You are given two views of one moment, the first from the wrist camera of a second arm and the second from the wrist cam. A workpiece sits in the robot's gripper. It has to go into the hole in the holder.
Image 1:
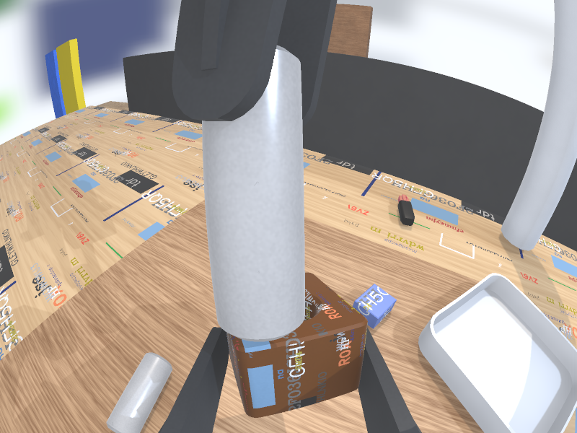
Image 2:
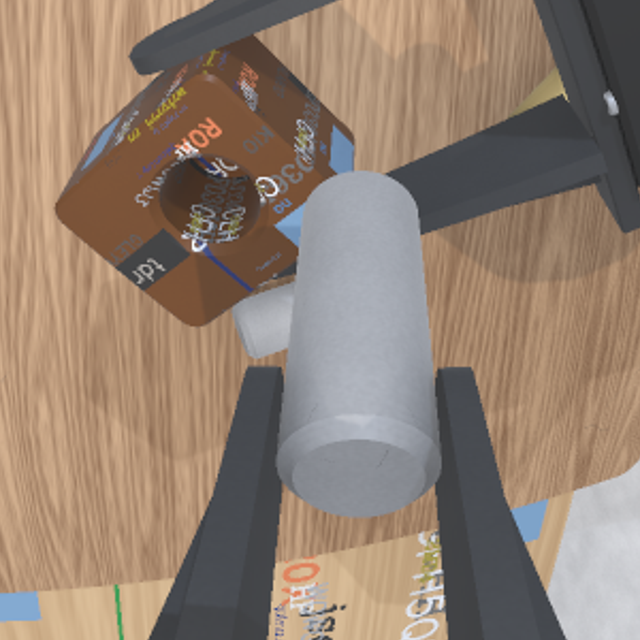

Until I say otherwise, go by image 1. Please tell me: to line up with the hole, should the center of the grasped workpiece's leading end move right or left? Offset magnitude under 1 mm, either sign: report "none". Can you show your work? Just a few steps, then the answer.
Leading end at (261, 322), hole at (287, 305)
Gap along the axis ≈ 11.0 mm
Pushed straight in, it lands at (264, 359)
Its miss has a component of 24.9 px left
Scale that way ≈ 3.51 px/mm
Offset = 24.9 / 3.51 = 7.1 mm
So: Right
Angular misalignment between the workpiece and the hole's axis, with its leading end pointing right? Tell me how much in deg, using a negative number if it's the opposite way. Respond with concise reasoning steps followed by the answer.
Leading end at (261, 322)
30 mm back along its center line: (253, 185)
If it were straight, that would be at (253, 185)
The difference has a component of 0.0 px right
At about 5.1 px/mm, that's 0.0 / 5.1 = 0.0 mm
Its rear end leans asin(0.0 / 30) = 0° that way
So: 0
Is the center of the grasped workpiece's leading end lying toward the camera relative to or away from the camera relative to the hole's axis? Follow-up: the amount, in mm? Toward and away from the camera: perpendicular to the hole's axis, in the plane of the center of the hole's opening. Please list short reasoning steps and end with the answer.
Image 1: leading end at (261, 322), hole at (287, 305)
Image 2: leading end at (360, 213), hole at (207, 206)
Let g be the gap along the axis, d the offset away from image 1's camera, and s the offset to the right in image 1
s ≈ -7.1 mm
In image 1 it looks -3.8 mm out along the axis: 0.88 g + 0.47 d + 0.02 s = -3.8
In image 2 it looks 25.0 mm across the axis (right is positive): -0.7 d - 0.71 s = 25.0
Solving: g = 11.1 mm, d = -28.5 mm
So: Toward, 28.5 mm
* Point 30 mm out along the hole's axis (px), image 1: (284, 215)
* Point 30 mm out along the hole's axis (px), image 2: (178, 311)
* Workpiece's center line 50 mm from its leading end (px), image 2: (359, 441)
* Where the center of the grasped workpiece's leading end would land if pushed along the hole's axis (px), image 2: (360, 179)
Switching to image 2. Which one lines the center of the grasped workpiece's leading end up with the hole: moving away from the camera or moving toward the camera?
Away
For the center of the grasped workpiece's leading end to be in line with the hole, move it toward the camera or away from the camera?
Away
